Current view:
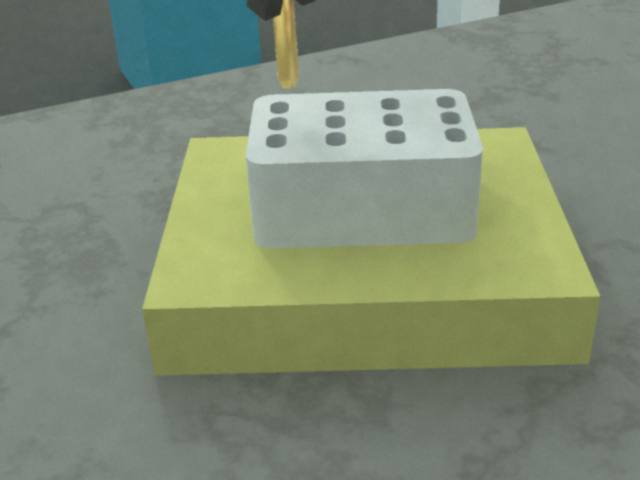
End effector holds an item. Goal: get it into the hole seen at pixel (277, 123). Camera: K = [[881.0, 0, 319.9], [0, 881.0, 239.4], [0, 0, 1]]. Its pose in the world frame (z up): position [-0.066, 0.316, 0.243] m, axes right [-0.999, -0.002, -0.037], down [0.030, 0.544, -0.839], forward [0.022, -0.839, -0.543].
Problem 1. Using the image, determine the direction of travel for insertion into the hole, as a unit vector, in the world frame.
[0.00, 0.00, -1.00]
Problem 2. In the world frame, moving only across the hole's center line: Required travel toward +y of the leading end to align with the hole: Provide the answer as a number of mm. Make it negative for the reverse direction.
4.2
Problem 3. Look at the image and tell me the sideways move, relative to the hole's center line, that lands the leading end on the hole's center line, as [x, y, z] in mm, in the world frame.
[5.8, 4.2, 0.0]
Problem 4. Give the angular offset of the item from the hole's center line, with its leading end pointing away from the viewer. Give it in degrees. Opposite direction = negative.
-10
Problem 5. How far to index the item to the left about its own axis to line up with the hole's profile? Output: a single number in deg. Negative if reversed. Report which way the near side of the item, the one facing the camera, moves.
-15
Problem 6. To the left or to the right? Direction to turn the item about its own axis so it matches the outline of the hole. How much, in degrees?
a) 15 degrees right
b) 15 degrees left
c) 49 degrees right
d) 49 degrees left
a
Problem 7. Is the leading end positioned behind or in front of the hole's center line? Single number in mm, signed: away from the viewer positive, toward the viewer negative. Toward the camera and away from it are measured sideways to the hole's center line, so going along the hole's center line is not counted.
3.9
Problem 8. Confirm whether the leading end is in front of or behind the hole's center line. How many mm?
3.9 mm behind
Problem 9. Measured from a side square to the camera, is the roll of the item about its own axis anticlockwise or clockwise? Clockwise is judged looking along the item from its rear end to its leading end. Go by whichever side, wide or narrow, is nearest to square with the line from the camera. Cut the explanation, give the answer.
Clockwise
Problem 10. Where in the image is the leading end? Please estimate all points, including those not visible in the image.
(289, 86)
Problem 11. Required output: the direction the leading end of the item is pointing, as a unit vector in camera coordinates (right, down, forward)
[0.06, 0.92, 0.39]
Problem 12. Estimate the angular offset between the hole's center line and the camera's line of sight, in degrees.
65
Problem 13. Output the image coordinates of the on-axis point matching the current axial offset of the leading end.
(275, 90)
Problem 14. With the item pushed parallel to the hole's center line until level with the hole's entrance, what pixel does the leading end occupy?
(291, 119)
